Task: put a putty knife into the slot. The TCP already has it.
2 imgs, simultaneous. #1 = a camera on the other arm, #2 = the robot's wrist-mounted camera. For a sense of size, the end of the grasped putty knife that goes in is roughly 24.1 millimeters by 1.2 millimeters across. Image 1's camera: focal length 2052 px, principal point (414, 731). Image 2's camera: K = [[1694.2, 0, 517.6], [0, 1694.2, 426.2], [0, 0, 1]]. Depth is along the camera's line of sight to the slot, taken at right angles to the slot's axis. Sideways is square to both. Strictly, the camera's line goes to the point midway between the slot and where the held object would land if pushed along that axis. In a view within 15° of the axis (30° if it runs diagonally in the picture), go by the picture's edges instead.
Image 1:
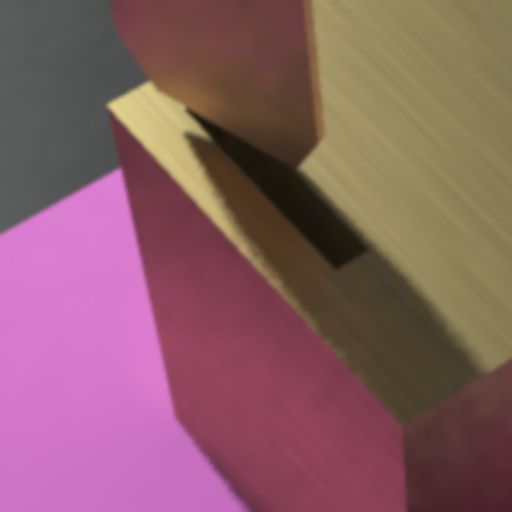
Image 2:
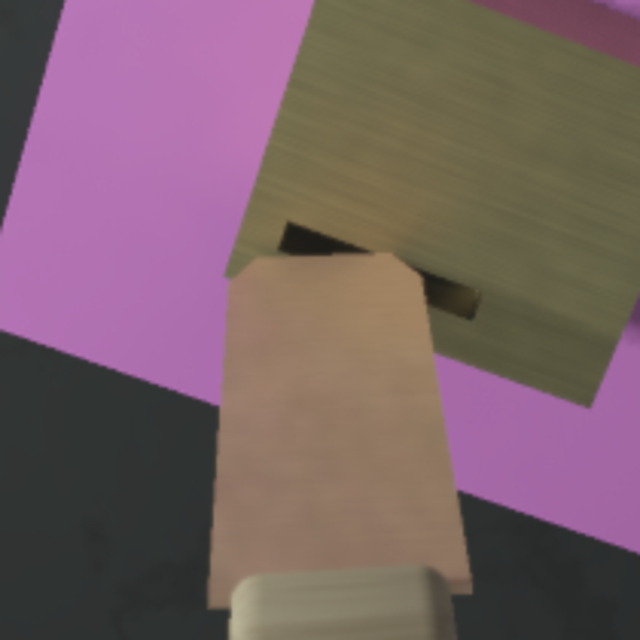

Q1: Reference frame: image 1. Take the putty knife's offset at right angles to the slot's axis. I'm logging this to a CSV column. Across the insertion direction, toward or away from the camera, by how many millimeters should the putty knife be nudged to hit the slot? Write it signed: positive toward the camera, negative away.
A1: 6.4
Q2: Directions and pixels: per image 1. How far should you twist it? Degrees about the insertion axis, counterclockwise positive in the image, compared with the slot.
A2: -20.5
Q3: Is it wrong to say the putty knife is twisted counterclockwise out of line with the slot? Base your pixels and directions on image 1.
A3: No
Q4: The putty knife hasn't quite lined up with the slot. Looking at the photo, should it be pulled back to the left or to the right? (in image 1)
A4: It should be pulled back to the right.
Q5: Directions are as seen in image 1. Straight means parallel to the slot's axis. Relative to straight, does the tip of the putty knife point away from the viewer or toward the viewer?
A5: away
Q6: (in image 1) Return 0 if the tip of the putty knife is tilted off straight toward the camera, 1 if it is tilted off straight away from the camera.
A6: 1
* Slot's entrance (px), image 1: (275, 178)
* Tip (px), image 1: (228, 127)
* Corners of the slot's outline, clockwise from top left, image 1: (183, 109), (217, 90), (370, 250), (335, 270)
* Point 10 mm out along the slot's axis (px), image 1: (266, 106)
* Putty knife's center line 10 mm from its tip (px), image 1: (217, 70)
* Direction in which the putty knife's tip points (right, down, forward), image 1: [0.01, 0.27, 0.96]
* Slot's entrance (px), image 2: (380, 271)
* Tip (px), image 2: (323, 257)
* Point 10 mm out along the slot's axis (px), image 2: (374, 293)
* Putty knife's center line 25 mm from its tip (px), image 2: (328, 346)
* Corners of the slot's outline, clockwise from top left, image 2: (287, 220), (483, 292), (472, 321), (277, 250)
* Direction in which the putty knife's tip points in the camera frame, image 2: [-0.12, -0.50, 0.86]
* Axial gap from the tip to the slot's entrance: 1.3 mm
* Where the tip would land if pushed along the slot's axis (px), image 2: (325, 255)
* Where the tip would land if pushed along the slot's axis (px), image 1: (229, 136)
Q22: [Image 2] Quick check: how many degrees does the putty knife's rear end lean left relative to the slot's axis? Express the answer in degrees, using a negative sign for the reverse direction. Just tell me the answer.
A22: -9.9
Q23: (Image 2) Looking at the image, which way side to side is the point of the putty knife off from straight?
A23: Left
